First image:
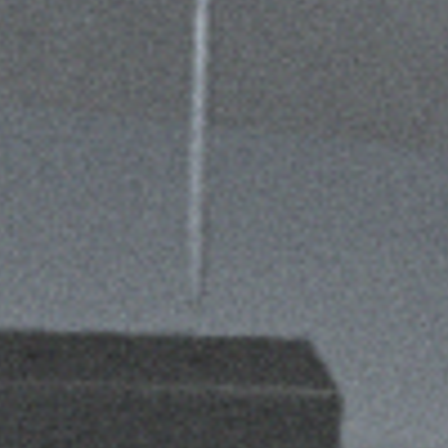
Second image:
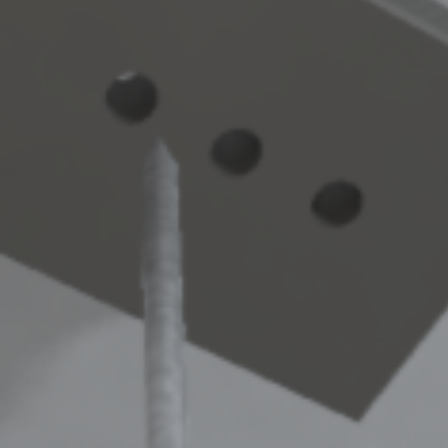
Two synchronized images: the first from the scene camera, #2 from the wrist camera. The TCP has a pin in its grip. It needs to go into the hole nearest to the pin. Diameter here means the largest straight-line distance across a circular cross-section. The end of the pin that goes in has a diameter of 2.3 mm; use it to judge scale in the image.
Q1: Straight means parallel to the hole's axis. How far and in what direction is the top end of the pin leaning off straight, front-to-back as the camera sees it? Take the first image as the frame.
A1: 9° away from the camera

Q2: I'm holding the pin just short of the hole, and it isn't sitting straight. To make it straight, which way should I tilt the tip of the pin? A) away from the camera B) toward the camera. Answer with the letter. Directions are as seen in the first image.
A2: A

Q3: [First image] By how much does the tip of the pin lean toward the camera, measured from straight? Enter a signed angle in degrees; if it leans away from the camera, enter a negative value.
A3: 9°

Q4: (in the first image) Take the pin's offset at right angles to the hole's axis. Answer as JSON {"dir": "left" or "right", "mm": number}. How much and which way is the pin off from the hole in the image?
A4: {"dir": "left", "mm": 2}
